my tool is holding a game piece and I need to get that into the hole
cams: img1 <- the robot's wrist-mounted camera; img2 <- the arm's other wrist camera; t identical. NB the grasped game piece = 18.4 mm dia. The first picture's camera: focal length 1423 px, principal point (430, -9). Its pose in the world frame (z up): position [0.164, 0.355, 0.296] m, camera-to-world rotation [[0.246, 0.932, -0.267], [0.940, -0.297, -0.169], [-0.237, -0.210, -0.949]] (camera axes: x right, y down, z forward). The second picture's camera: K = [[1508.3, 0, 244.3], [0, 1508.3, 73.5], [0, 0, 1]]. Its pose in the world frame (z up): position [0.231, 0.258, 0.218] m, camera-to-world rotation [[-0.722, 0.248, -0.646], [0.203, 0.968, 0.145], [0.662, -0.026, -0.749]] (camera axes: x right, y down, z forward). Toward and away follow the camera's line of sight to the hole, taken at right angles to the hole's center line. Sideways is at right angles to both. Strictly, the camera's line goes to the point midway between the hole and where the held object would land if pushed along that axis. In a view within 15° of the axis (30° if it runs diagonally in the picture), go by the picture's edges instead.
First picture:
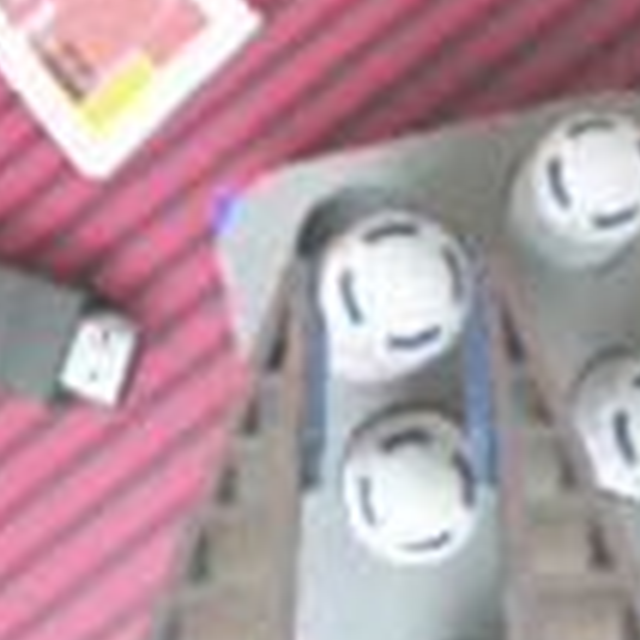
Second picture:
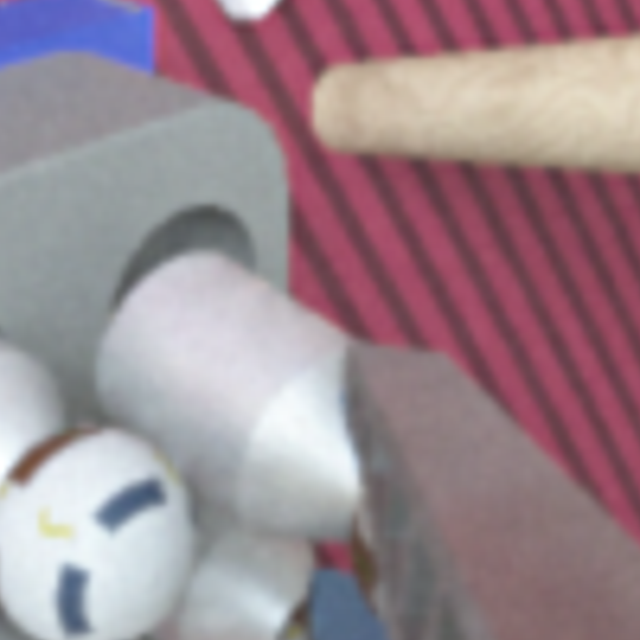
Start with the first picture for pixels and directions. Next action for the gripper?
Tilt the game piece's rear end 7 degrees to the left, pivoting on its leading end. Shift the game piece 8 mm toward the top of the picture. Then guide it straight in.
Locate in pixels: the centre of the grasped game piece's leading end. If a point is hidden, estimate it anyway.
(364, 310)
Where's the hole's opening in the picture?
(363, 253)
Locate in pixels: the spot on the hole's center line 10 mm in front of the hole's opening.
(362, 246)
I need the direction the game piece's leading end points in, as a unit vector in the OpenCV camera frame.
[-0.15, 0.28, 0.95]
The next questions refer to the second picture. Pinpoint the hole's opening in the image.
(186, 299)
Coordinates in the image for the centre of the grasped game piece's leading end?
(171, 338)
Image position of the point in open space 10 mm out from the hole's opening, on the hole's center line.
(254, 334)
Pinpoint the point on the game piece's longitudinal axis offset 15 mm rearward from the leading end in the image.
(280, 418)
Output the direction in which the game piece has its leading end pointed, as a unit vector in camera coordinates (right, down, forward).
[-0.67, -0.35, 0.65]
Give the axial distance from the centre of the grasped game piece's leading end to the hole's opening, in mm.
7
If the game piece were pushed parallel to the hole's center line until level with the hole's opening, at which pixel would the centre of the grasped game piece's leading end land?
(122, 312)
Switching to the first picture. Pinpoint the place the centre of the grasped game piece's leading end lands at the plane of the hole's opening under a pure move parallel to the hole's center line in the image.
(365, 314)
